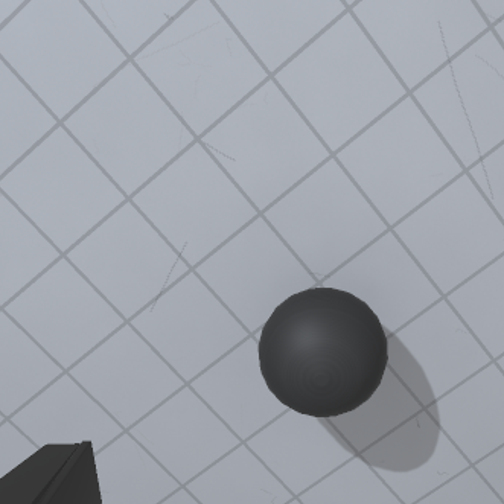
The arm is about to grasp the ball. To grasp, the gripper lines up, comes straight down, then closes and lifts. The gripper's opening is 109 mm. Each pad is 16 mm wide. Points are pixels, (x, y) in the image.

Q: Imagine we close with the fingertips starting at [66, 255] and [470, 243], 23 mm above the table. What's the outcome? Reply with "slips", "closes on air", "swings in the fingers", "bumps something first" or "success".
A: closes on air
